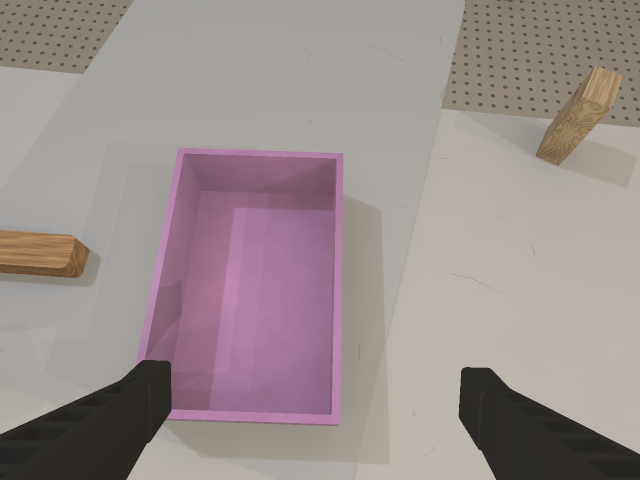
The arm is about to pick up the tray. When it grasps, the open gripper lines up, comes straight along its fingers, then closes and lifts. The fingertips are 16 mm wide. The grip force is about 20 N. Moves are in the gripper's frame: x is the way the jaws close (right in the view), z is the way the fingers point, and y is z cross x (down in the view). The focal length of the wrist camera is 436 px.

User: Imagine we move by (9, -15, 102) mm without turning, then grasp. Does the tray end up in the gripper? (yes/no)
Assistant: yes
